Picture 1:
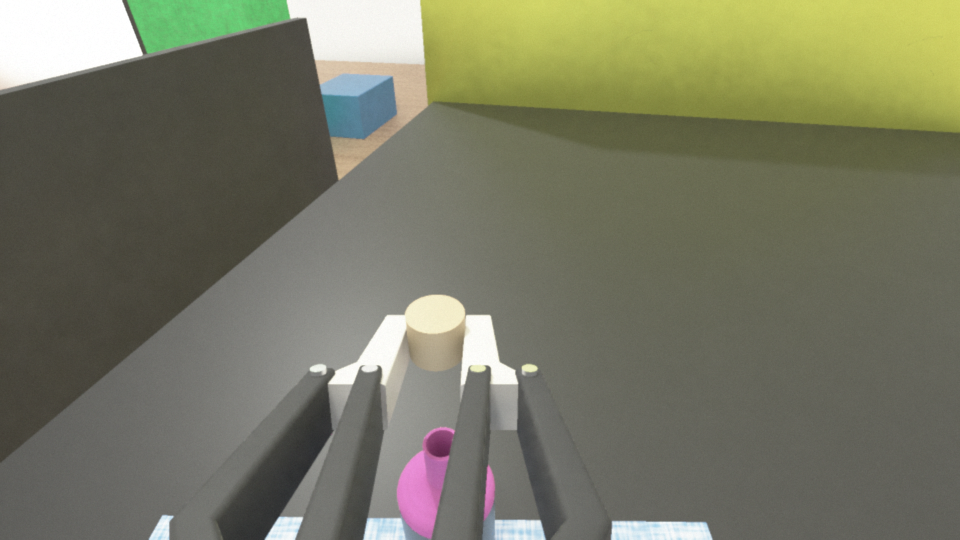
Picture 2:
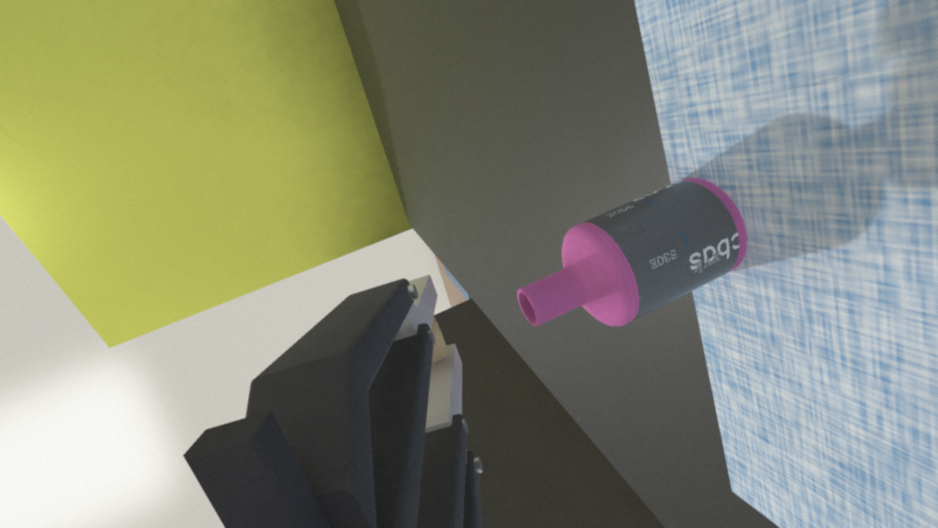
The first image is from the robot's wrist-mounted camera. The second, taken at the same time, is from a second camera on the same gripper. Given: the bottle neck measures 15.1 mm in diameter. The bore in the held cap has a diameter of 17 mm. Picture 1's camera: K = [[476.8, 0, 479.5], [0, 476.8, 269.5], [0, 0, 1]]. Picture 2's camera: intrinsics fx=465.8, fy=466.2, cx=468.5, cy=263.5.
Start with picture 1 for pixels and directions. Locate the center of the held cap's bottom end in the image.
[437, 350]
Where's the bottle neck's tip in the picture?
[441, 443]
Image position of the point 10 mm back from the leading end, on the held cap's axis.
[436, 331]
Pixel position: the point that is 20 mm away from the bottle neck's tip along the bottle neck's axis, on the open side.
[438, 409]
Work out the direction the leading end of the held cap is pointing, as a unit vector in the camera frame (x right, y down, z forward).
[0.00, 0.82, 0.57]
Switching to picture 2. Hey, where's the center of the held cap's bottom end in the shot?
[437, 330]
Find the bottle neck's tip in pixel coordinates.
[527, 308]
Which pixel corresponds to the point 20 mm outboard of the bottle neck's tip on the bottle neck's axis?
[478, 330]
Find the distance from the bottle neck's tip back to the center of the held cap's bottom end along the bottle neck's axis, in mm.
32
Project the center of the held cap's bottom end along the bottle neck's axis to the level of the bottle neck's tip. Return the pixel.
[508, 298]
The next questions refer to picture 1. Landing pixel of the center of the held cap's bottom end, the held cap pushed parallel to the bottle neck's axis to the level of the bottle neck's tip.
[442, 405]
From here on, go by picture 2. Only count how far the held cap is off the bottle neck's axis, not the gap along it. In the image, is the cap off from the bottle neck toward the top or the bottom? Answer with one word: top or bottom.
top
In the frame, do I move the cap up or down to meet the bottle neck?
down
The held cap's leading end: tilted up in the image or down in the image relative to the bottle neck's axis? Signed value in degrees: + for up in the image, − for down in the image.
-1
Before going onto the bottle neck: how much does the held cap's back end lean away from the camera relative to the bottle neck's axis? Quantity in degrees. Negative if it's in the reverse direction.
-1
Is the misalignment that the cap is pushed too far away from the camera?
Yes
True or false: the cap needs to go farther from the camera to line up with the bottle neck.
False
